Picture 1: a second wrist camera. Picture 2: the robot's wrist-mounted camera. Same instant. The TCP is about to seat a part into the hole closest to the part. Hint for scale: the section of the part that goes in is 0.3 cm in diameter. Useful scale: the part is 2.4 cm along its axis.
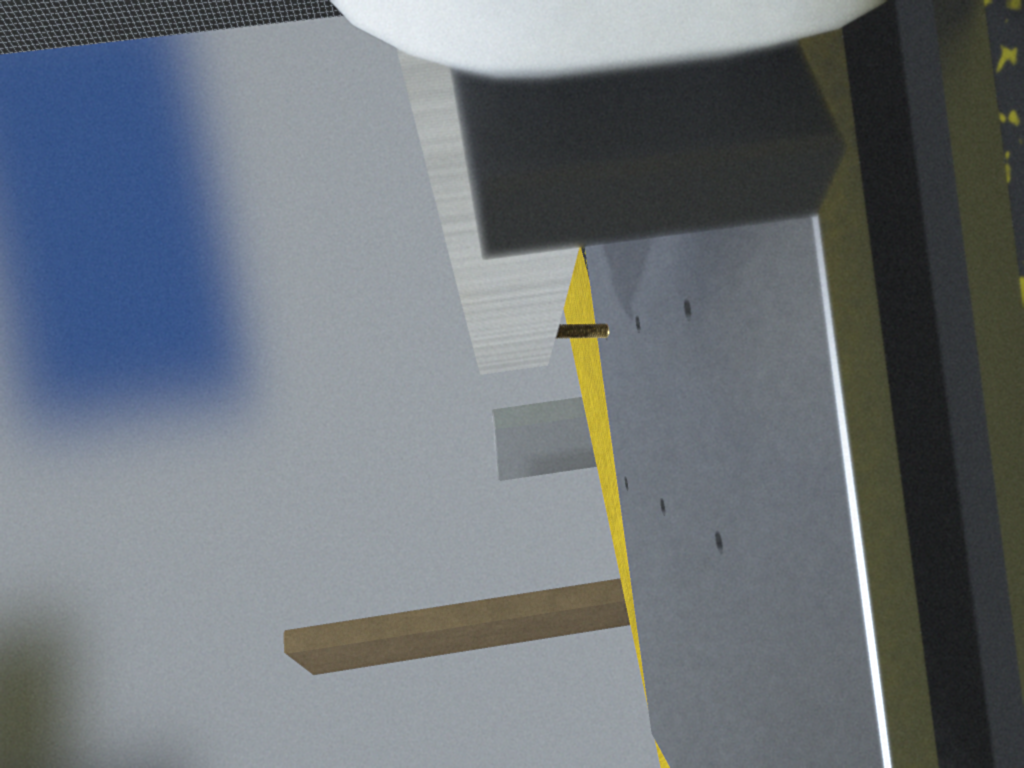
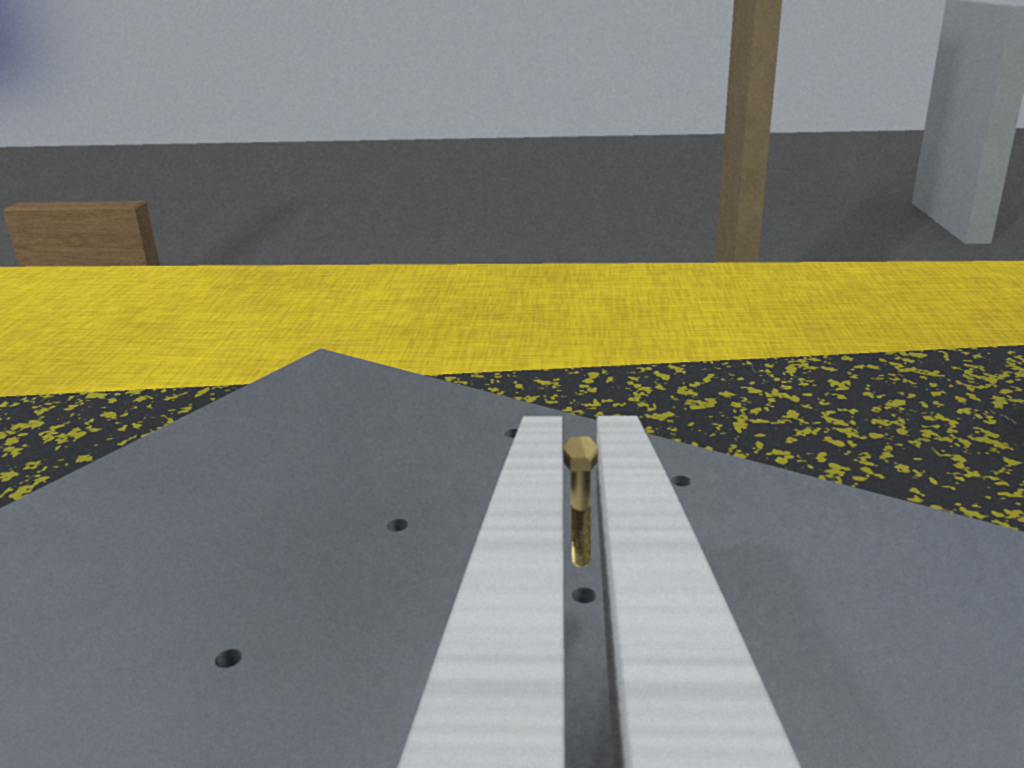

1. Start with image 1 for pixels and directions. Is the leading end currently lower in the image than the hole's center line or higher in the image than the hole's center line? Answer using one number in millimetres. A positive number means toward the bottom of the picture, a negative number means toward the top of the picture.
+1

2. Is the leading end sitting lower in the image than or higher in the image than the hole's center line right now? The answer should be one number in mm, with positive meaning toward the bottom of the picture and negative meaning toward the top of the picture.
+1

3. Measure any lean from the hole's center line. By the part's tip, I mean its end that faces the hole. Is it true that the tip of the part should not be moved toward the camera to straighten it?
No

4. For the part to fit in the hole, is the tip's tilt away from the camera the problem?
Yes

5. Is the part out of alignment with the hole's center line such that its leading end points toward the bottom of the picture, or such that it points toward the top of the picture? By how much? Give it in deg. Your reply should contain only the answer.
down, 6°
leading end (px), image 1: [606, 330]
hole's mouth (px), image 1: [637, 323]
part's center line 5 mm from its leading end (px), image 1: [583, 331]
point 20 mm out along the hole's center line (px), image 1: [540, 337]
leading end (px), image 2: [581, 559]
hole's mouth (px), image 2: [584, 595]
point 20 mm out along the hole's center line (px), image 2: [584, 485]
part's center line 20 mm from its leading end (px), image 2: [580, 466]
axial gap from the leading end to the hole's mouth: 6 mm
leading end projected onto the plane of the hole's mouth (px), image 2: [581, 593]
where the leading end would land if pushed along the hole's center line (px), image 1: [638, 326]

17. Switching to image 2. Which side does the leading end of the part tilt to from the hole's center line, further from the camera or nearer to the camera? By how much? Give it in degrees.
further, 14°

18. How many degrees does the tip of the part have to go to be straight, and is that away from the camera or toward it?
14°, toward the camera

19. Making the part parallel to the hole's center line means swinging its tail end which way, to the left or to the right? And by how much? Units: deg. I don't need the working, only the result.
right, 1°

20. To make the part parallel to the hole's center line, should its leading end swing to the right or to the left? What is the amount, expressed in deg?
left, 1°

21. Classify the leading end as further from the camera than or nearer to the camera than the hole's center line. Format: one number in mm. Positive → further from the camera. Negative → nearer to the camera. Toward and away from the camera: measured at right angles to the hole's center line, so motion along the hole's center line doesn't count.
0

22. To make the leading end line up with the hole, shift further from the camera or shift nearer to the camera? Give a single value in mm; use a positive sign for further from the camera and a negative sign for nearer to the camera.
0
